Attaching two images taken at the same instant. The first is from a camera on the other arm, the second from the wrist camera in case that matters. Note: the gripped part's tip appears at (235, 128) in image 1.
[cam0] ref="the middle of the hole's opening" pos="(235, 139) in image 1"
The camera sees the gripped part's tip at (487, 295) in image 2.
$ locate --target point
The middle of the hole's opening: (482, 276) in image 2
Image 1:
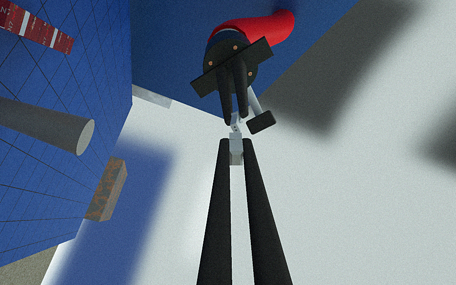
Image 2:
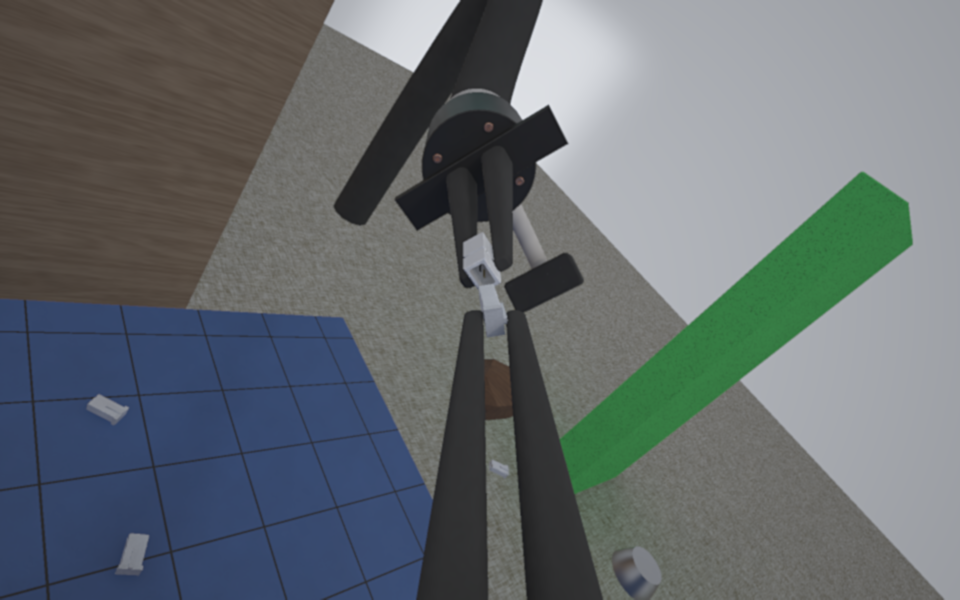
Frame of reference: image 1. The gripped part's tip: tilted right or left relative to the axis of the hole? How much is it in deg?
Left, 6 deg
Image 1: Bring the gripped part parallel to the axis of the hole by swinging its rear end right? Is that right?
No
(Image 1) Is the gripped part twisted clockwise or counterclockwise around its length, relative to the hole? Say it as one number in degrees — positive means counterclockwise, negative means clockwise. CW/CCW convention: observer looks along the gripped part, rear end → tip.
-25
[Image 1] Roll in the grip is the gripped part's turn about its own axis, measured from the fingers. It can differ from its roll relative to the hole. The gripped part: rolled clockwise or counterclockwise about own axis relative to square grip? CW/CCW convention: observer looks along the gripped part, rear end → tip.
Counterclockwise
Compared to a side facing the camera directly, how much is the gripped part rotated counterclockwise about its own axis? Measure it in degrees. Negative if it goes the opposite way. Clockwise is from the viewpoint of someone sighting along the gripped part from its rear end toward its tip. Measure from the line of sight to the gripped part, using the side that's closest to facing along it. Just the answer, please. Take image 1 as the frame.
-31
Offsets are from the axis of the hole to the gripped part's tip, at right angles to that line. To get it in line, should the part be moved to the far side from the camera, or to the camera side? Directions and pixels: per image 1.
To the far side from the camera, 1.7 mm.
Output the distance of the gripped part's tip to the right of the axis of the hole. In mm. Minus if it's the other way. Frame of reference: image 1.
0.6
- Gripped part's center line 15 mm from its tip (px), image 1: (236, 119)
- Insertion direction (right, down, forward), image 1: [0.00, 0.58, -0.82]
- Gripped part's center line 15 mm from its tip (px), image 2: (493, 317)
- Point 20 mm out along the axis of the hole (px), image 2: (484, 305)
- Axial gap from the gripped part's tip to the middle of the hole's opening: 11.7 mm
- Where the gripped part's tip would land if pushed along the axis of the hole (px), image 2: (486, 279)
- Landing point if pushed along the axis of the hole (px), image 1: (235, 137)
